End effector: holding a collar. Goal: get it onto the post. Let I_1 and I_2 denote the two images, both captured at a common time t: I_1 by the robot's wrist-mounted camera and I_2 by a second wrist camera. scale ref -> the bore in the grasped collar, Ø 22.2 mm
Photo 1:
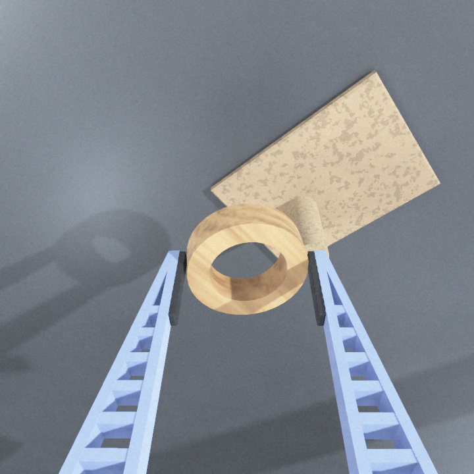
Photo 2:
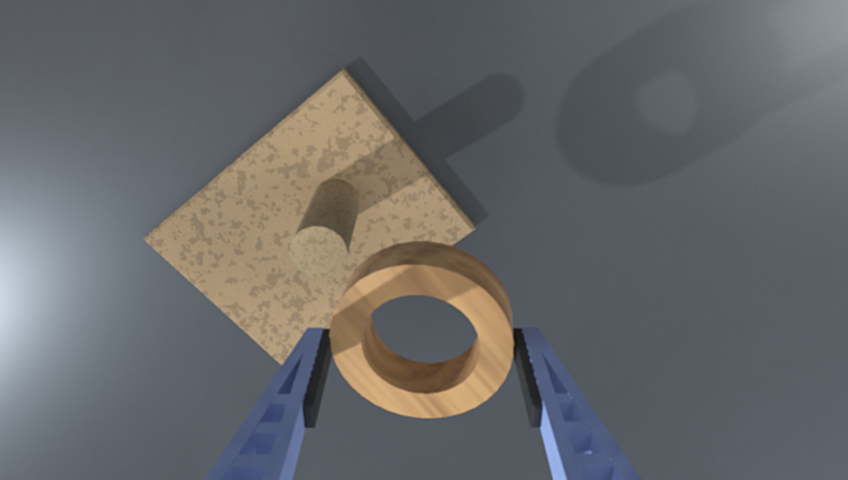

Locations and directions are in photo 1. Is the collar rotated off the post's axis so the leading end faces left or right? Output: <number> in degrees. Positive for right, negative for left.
-7
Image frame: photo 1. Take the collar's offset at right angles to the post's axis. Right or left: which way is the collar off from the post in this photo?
It's off to the left.
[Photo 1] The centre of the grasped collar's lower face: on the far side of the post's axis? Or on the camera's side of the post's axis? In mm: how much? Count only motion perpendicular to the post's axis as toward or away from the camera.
13 mm to the camera's side
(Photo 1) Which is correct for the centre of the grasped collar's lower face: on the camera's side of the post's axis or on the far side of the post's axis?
camera's side
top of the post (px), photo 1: (311, 257)
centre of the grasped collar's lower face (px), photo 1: (244, 251)
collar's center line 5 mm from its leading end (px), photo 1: (246, 262)
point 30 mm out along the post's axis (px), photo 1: (325, 330)
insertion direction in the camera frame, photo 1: [0.01, -0.62, 0.78]
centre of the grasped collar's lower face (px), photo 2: (425, 317)
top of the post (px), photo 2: (318, 252)
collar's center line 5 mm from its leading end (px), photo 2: (422, 331)
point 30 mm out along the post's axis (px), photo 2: (289, 336)
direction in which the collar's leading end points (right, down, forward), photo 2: [0.11, -0.43, 0.89]
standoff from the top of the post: 9 mm
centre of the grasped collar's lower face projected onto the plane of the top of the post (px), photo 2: (425, 295)
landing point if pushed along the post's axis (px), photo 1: (244, 233)
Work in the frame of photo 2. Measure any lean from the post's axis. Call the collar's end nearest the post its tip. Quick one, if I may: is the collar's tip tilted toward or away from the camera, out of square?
Toward
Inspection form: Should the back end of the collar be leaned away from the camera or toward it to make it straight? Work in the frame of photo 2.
The back end should be leaned 2° toward the camera.
